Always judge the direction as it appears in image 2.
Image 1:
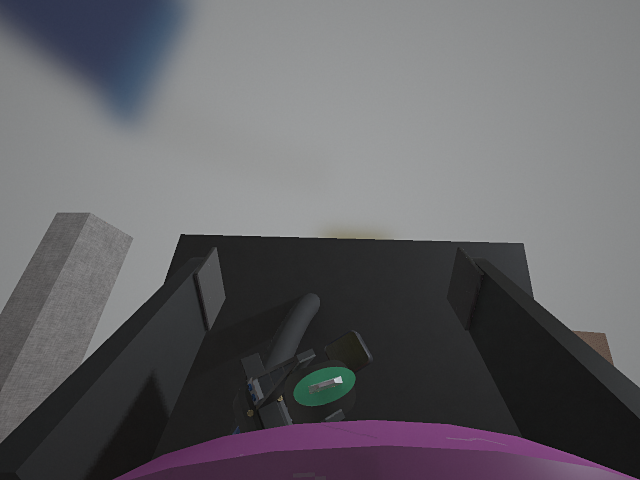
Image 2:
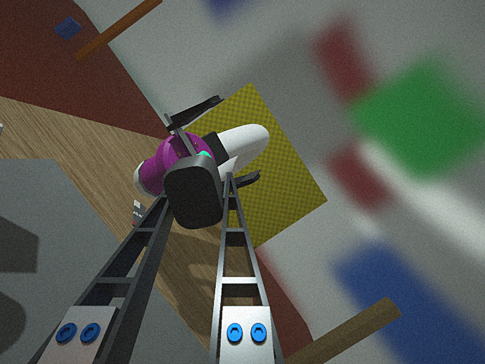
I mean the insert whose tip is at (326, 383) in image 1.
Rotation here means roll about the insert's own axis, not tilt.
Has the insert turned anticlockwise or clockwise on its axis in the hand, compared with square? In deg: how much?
Anticlockwise, 11°

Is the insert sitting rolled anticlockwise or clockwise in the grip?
Anticlockwise
